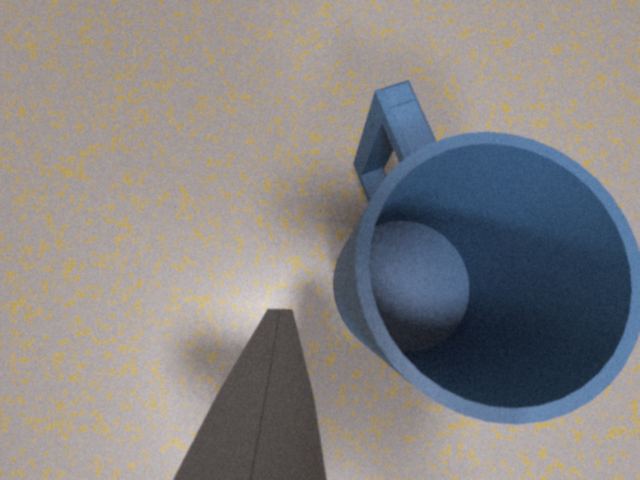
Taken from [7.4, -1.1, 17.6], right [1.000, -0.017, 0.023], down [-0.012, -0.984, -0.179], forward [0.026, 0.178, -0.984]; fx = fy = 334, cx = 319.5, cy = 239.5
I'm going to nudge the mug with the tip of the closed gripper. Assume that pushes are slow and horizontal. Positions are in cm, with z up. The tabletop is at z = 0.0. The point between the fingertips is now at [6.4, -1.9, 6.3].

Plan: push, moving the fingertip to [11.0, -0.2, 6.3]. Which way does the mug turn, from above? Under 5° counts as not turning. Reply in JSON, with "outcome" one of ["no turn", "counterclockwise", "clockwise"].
{"outcome": "no turn"}

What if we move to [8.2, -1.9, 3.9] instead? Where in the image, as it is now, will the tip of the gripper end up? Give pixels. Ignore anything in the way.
[332, 321]
